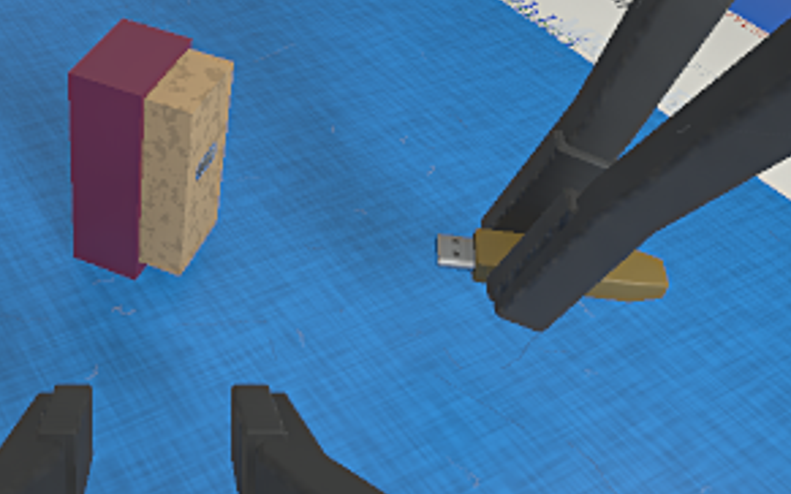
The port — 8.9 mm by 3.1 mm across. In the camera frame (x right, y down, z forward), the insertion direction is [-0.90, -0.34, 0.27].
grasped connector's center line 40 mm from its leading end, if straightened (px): (650, 321)
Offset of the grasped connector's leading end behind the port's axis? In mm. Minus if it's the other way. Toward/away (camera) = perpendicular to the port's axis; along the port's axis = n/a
+2.6
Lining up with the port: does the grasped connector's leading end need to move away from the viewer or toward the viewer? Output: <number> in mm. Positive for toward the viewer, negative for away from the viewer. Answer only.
+2.6
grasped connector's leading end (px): (436, 249)
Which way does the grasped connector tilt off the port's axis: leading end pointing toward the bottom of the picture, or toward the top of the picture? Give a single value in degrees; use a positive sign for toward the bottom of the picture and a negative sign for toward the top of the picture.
+11
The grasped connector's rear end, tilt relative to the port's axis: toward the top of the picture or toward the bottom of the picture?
up
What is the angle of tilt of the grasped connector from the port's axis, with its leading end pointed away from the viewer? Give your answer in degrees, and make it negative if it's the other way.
-12
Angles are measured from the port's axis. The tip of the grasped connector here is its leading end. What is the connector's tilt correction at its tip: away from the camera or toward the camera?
The tip needs 12° away from the camera.
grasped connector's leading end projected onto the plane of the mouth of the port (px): (206, 172)
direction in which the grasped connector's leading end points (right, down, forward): [-0.99, -0.13, 0.10]
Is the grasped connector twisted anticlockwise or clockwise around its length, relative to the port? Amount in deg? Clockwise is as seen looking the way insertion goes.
Can't tell exactly from this view: somewhere between 14 degrees clockwise and 16 degrees anticlockwise. A closer look or another angle would help.
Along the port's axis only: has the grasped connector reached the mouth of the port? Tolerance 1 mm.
no
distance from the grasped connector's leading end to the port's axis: 3.4 mm
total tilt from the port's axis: 16 degrees
